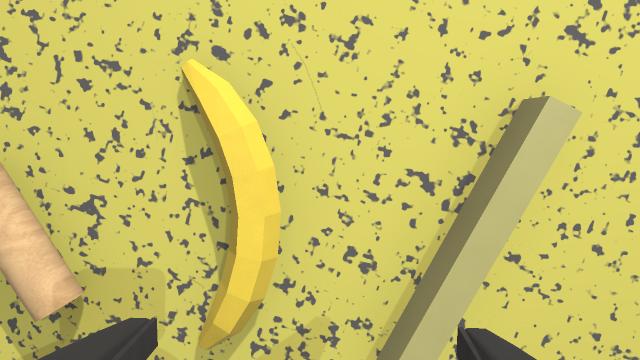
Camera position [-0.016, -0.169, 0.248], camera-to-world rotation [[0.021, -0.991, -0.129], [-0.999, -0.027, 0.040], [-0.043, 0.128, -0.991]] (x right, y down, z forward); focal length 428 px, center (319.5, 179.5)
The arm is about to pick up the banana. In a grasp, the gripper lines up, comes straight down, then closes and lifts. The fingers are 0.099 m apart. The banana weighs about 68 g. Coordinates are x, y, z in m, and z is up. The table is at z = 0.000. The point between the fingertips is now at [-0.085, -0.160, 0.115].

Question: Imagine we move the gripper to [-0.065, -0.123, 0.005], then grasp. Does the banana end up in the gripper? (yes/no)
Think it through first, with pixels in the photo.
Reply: Open fingertips: [173, 206] and [341, 209]
Their height above the table: 0.005 m
Way in: clear.
The fingers overlap it by 0.020 m from their tips.
Width at the pads: 0.028 m
Once gripped, the pads press on it head-on.
Weight: about 68 g
Center of mass: [240, 212], 0.009 m horizontally from the middle of where it's gripped
The pads can hold that.
Answer: yes
